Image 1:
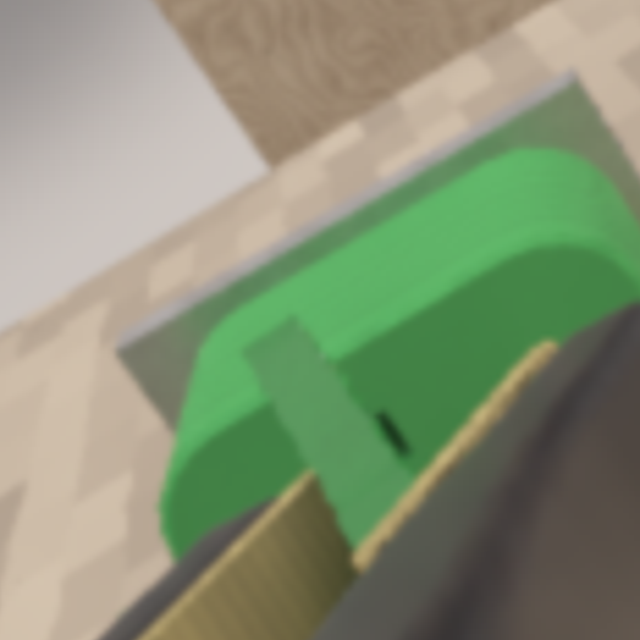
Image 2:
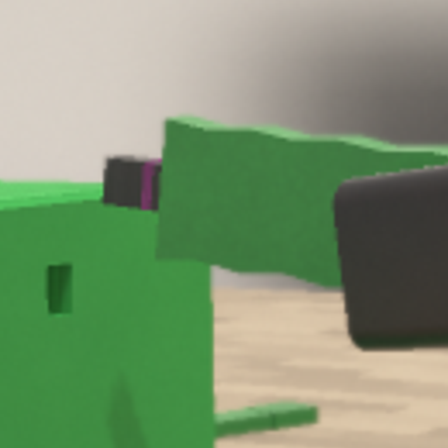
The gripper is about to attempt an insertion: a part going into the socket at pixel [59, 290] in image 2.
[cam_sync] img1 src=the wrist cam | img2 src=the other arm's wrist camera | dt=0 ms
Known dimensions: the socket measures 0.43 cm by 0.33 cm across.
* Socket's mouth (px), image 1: [380, 445]
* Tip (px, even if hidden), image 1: [299, 372]
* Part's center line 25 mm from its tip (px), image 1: [376, 489]
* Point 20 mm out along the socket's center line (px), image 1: [377, 545]
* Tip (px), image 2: [111, 178]
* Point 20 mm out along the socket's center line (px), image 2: [256, 303]
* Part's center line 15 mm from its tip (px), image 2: [280, 202]
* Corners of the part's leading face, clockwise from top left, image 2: [104, 156], [120, 153], [117, 200], [101, 203]
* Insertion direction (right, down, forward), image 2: [-0.79, -0.07, 0.61]
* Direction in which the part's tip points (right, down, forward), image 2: [-0.88, -0.16, 0.44]
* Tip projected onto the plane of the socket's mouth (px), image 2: [52, 177]
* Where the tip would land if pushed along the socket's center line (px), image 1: [302, 346]

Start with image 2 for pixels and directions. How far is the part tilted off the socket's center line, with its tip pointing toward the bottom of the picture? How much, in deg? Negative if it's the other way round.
-5

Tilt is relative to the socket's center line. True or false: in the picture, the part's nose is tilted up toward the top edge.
True

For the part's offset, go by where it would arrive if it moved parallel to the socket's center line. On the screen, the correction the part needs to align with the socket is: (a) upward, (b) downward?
(b) downward

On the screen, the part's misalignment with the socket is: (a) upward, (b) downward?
(a) upward

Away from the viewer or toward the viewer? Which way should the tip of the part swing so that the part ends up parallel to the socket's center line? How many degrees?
Away, 11°

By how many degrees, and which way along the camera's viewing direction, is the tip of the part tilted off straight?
11° toward the camera

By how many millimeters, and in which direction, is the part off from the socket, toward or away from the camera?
1.5 mm toward the camera

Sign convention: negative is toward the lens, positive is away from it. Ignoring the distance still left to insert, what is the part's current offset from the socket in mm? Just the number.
-1.5

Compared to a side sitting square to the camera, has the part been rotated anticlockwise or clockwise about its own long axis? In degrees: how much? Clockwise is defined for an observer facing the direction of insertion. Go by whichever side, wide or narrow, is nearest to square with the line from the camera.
Can't tell exactly from this view: probably between 14° clockwise and 14° anticlockwise. I'd look again from closer, or from another side.
